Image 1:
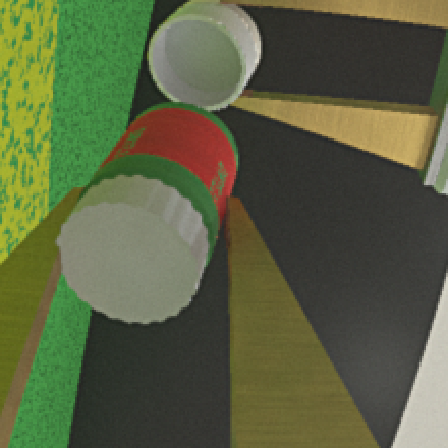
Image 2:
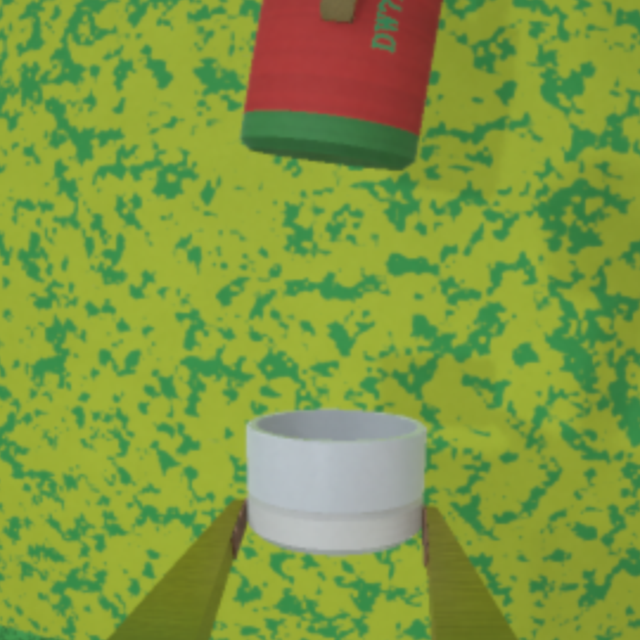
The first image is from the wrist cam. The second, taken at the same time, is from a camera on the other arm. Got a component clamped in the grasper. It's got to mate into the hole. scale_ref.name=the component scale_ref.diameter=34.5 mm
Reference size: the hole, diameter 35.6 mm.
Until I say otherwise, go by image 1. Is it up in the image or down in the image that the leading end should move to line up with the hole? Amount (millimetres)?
Up, 3.4 mm

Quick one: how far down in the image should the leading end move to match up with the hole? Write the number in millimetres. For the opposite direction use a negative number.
-3.4

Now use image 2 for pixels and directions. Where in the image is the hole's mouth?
(336, 423)

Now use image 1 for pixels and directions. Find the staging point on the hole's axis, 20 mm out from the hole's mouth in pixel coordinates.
(178, 86)

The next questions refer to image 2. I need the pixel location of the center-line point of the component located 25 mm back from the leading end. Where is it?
(345, 38)

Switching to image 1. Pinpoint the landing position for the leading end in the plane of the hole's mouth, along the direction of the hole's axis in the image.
(231, 77)

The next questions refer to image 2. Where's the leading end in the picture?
(326, 158)

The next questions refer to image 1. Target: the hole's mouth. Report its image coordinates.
(196, 64)

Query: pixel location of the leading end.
(181, 153)

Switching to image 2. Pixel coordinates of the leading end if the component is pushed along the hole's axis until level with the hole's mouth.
(318, 435)

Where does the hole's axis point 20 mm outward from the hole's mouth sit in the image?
(339, 332)

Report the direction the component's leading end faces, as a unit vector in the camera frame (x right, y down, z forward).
[-0.15, 0.92, 0.36]

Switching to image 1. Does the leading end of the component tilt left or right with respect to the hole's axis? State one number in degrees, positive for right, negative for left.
-7.0

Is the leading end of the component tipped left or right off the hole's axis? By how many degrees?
Left, 7.0 degrees

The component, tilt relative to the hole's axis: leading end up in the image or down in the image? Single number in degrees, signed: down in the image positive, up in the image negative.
6.5

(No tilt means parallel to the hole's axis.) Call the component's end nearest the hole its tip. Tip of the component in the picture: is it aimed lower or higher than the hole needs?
lower

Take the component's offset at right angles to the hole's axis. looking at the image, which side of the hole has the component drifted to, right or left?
right

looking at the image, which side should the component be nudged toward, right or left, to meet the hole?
left

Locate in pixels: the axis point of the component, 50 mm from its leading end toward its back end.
(134, 247)

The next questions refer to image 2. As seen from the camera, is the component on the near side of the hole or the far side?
near

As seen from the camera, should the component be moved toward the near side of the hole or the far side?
far
